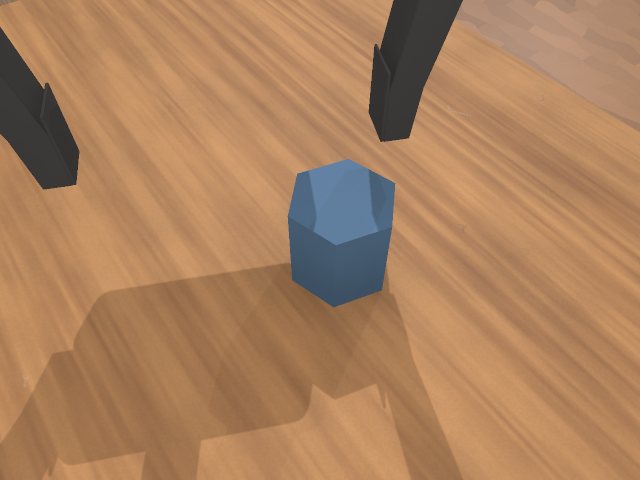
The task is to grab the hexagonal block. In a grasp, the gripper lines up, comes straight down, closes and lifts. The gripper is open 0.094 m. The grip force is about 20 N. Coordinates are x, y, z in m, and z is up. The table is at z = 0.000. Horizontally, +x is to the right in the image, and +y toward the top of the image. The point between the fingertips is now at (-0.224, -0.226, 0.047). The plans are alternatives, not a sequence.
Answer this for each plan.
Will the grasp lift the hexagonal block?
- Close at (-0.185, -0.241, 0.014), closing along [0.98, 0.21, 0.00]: Yes.
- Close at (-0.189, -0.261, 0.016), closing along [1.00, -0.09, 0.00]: No.
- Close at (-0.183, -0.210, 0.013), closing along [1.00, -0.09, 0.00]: No.
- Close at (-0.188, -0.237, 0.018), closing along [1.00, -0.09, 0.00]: Yes.
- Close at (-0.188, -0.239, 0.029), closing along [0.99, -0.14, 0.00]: Yes.
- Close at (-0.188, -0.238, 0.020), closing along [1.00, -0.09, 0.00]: Yes.
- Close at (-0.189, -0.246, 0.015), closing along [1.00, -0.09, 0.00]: Yes.
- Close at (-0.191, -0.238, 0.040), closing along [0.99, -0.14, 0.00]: No.
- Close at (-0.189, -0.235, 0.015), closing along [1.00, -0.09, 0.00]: Yes.
